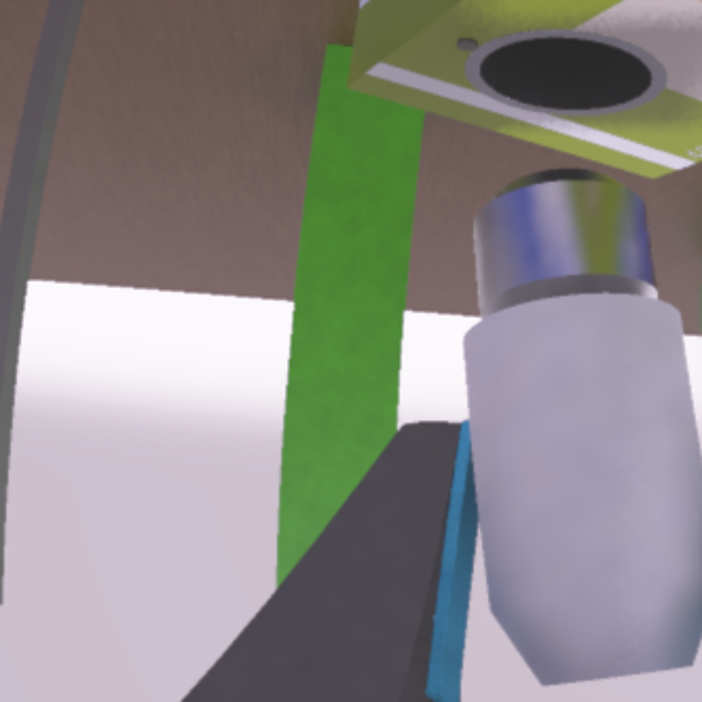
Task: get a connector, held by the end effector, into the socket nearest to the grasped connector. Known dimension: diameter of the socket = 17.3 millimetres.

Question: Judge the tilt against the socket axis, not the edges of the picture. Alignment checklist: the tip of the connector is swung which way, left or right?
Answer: left
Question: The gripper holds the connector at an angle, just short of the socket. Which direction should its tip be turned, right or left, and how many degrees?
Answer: Right, 8 degrees
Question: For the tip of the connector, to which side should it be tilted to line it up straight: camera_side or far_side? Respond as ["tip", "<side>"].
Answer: ["tip", "camera_side"]
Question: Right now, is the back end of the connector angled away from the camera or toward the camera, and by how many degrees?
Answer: Toward the camera, 7 degrees
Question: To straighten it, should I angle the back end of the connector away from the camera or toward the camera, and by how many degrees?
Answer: Away from the camera, 7 degrees
